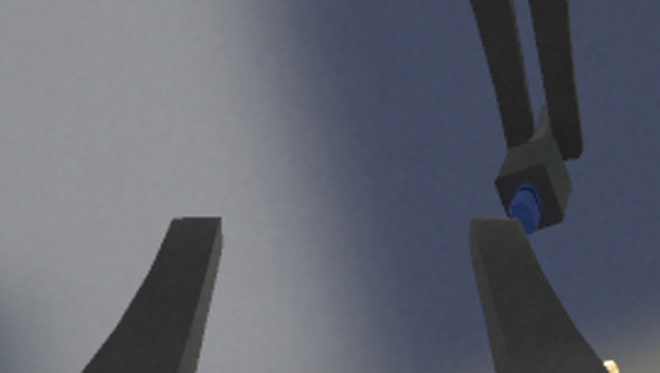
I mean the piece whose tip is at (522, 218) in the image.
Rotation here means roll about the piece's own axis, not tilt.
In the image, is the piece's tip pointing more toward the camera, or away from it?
Toward
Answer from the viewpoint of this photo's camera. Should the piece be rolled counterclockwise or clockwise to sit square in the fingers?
Clockwise
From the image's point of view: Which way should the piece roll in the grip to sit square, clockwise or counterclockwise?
Clockwise
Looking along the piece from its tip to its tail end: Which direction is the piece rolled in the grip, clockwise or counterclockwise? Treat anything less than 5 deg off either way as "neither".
Counterclockwise
